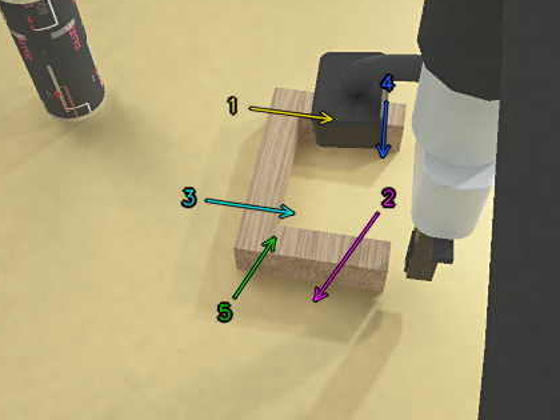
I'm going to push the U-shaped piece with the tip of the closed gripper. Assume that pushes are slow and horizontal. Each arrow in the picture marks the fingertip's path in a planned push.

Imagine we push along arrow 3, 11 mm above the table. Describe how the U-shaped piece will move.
It slides, and turns counterclockwise by about 20° (seen from above).
